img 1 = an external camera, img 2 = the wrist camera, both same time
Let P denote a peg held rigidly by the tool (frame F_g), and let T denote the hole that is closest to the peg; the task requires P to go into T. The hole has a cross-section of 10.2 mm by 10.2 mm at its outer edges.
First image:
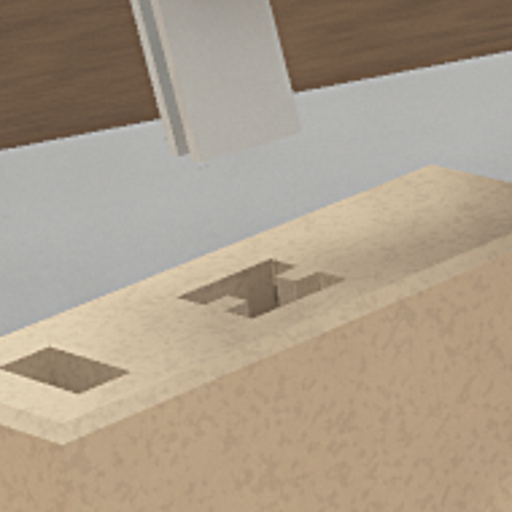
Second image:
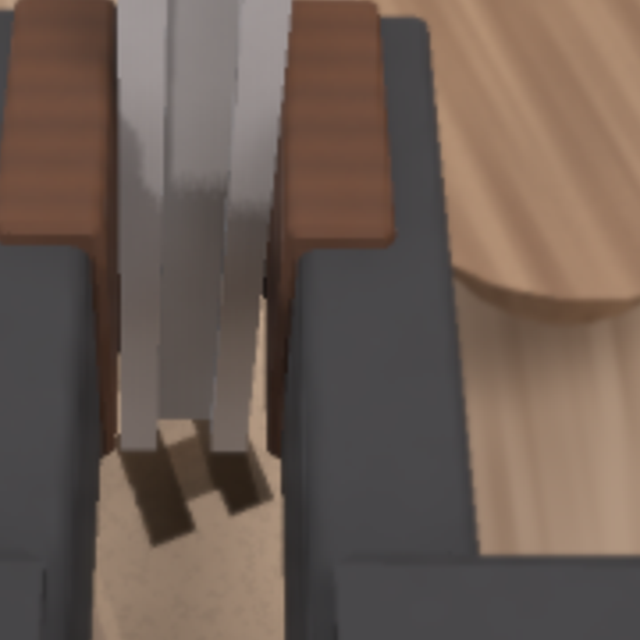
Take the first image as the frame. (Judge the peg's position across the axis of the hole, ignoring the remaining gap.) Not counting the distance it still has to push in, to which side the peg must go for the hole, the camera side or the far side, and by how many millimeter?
To the camera side, 1.2 mm.
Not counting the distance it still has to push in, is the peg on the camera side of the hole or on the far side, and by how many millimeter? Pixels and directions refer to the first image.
On the far side, 1.2 mm.
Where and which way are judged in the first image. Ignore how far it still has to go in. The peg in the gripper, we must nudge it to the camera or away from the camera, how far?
To the camera, 1.2 mm.
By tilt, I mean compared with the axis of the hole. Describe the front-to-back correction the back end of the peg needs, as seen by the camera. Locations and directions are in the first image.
Leaning toward the camera
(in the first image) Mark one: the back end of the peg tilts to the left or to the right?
left
